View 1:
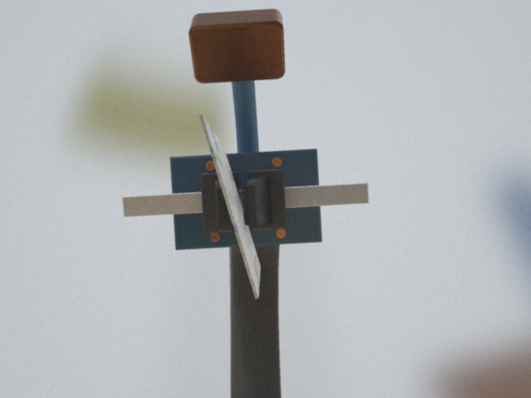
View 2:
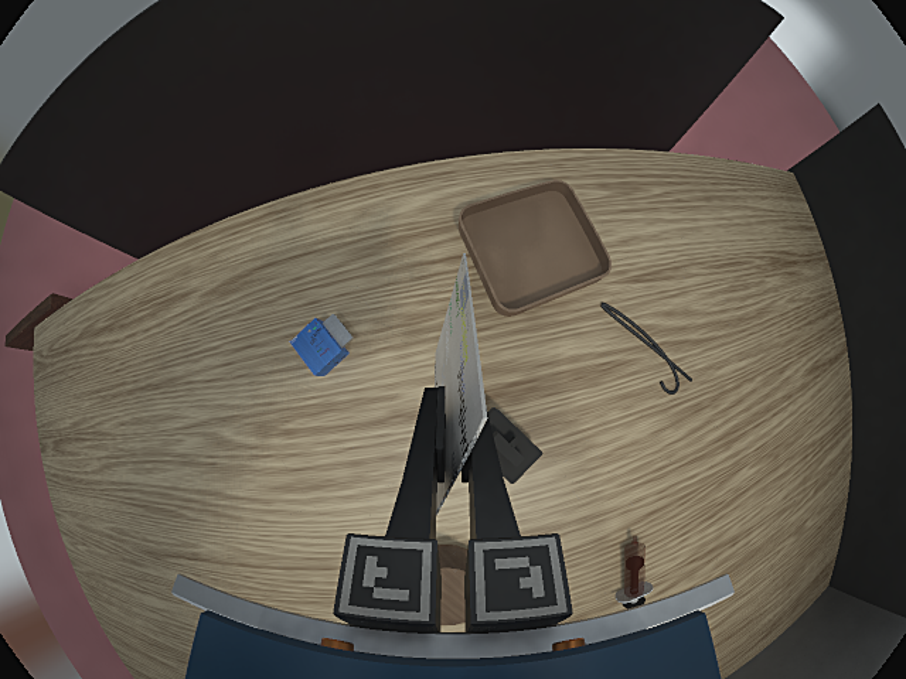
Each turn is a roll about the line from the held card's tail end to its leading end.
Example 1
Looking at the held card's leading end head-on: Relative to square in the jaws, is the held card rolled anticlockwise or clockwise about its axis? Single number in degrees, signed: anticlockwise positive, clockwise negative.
14

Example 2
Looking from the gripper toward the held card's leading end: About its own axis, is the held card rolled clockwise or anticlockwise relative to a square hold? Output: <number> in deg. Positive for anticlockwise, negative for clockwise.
-14

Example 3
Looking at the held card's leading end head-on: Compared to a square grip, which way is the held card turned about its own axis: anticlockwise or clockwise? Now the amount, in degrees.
anticlockwise, 14°

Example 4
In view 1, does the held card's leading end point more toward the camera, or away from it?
toward
